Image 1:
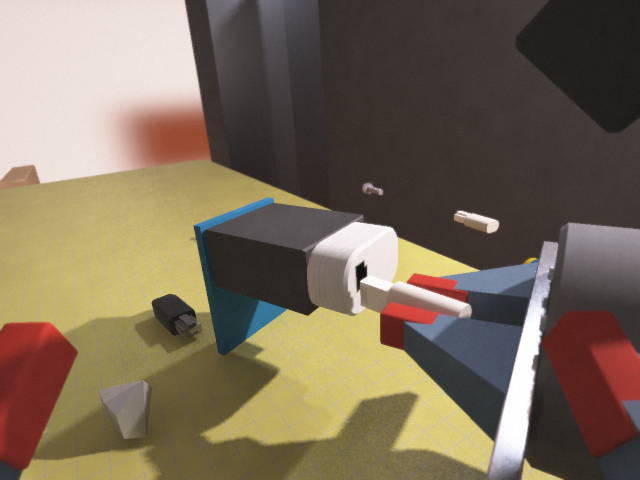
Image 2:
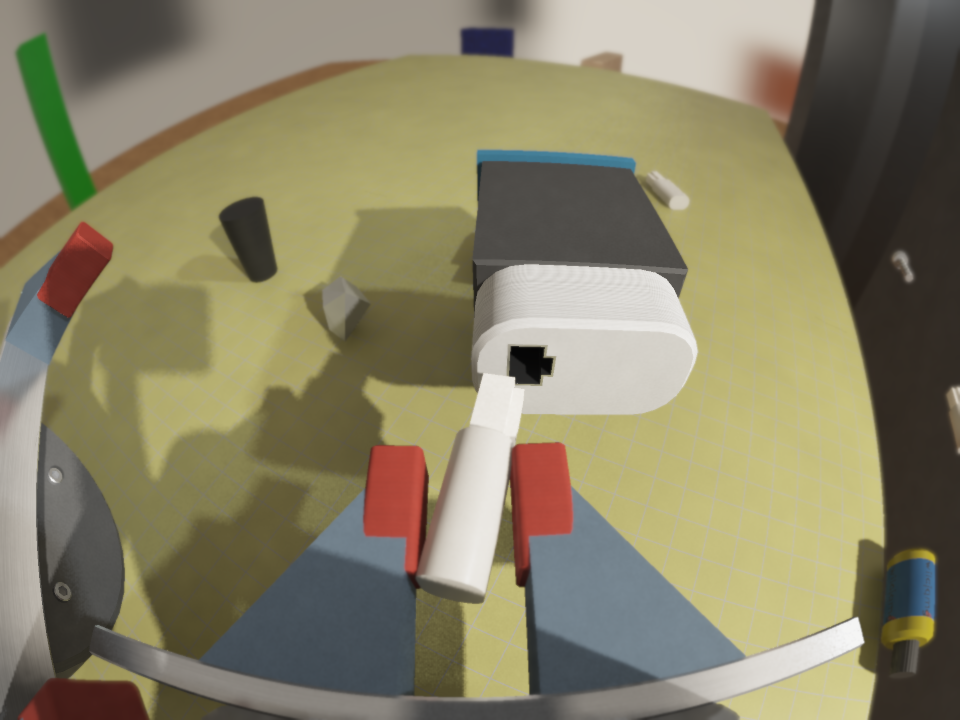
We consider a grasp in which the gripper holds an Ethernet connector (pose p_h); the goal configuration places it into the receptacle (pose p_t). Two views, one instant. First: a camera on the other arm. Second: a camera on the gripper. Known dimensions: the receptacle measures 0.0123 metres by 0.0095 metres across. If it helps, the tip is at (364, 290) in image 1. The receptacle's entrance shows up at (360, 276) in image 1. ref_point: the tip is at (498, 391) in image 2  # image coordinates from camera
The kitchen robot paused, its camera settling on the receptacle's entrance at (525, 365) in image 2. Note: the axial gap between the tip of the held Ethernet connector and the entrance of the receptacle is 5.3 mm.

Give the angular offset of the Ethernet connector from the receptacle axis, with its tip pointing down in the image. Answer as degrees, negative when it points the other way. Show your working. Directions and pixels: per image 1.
Tip at (364, 290)
10 mm back along its center line: (383, 297)
If it were straight, that would be at (386, 295)
The difference has a component of 2.2 px down in the image
At about 2.44 px/mm, that's 2.2 / 2.44 = 0.9 mm
Its tail end leans asin(0.9 / 10) = 5° that way, so its tip points up in the image
=> -5
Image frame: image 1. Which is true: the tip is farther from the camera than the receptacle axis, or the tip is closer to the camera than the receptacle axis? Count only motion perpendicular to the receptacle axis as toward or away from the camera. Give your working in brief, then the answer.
Image 1: tip at (364, 290), receptacle at (360, 276)
Image 2: tip at (498, 391), receptacle at (525, 365)
Let g be the gap along the axis, d the offset away from image 1's camera, and s the offset downward in image 1
s ≈ 5.4 mm
In image 1 it looks 3.1 mm out along the axis: 0.89 g + 0.45 d - 0.01 s = 3.1
In image 2 it looks -6.1 mm across the axis (right is positive): 0.81 d - 0.59 s = -6.1
Solving: g = 5.4 mm, d = -3.6 mm
=> closer
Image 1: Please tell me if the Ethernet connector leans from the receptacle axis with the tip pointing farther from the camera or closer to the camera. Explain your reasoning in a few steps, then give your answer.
If it were straight, the Ethernet connector would be seen about 64° from end-on
It's seen about 56° from end-on
Its tail end leans 64 - 56 = 8° closer to the camera, so its tip points farther from the camera
=> farther
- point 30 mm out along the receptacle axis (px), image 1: (425, 291)
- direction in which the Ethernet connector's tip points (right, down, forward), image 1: [-0.71, -0.21, 0.67]
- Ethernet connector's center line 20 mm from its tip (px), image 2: (480, 471)
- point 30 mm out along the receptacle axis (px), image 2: (529, 488)
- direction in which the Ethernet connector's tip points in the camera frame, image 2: [0.20, -0.72, 0.66]
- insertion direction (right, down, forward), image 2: [0.04, -0.73, 0.68]
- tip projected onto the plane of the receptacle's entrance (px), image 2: (499, 373)
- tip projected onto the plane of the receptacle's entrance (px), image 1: (353, 287)
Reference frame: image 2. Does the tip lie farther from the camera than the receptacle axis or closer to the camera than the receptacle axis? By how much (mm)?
2.5 mm farther
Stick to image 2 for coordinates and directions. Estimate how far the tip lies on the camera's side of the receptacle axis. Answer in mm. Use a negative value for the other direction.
-2.5
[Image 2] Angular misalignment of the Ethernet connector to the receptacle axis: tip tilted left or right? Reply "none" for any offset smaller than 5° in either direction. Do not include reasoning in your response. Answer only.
right
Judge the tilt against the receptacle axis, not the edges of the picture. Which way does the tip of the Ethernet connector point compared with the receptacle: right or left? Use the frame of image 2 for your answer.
Right
